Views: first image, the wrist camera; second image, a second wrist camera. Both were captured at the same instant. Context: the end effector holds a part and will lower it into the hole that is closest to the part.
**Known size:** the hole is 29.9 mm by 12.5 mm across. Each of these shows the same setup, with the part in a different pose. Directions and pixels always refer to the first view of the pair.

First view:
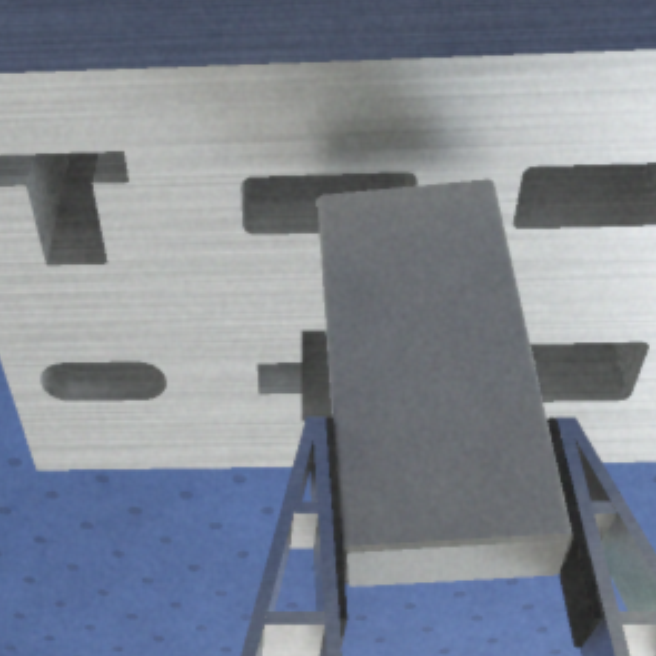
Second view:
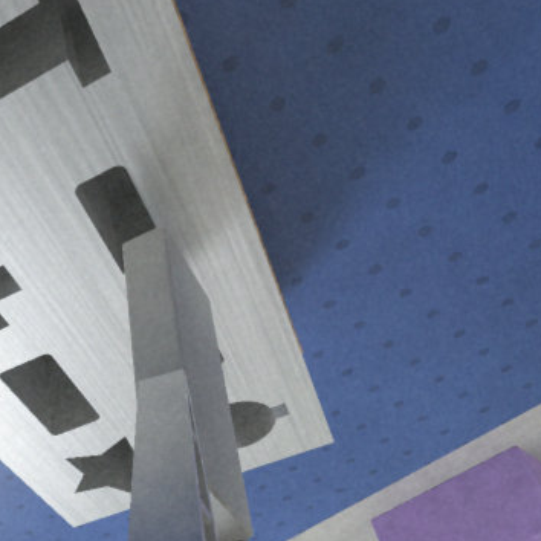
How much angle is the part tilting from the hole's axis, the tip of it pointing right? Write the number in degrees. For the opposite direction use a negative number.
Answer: -1

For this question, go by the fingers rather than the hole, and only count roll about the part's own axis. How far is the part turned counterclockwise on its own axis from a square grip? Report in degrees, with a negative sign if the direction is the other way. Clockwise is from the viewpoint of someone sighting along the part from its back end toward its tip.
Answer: 7

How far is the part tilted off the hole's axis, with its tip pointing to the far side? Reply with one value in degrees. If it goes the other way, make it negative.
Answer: -5
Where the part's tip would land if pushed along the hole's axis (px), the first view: (400, 179)

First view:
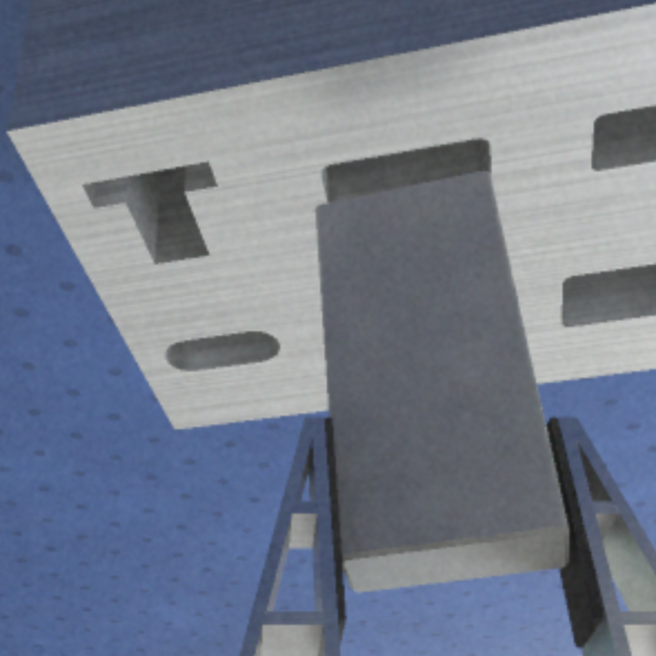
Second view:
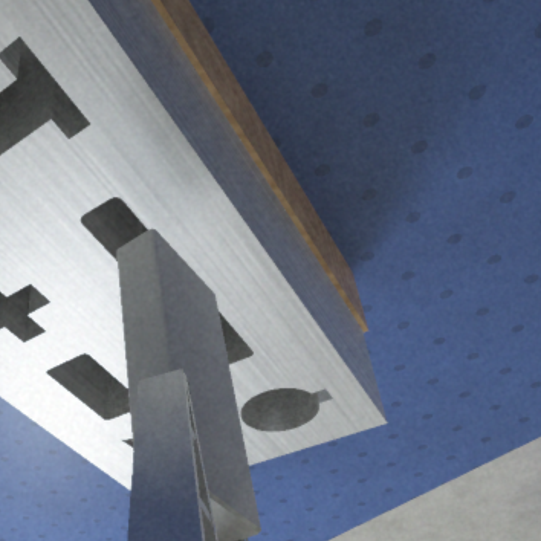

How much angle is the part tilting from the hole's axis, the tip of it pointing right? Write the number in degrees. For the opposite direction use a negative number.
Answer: -1

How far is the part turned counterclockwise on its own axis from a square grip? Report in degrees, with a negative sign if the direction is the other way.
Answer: 16

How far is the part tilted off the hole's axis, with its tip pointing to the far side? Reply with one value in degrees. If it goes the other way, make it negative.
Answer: 3
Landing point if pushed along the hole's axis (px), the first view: (395, 133)

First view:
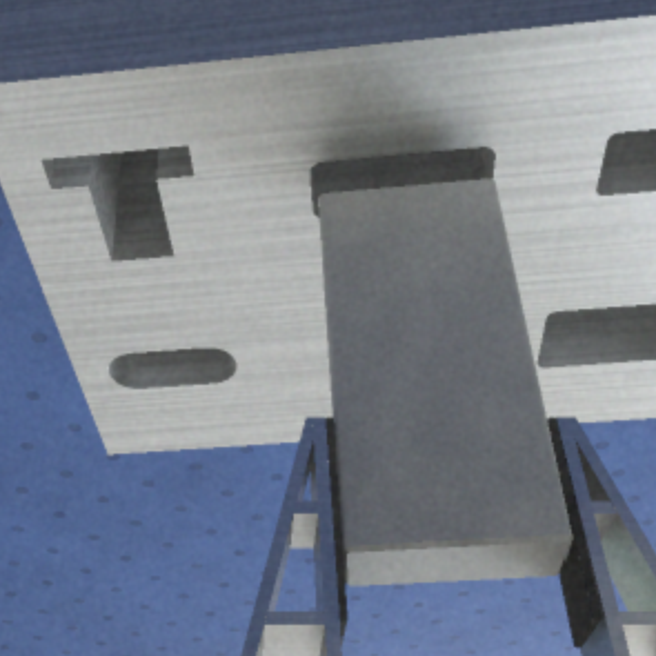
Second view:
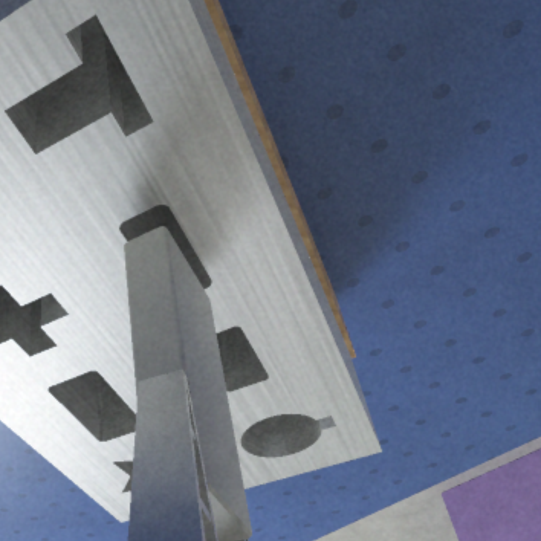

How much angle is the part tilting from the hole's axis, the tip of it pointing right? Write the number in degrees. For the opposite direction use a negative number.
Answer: 0

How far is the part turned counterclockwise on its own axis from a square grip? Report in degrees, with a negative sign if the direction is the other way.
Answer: 7

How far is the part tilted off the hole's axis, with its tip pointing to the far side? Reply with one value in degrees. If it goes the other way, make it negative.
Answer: 0
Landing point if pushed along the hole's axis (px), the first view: (402, 185)
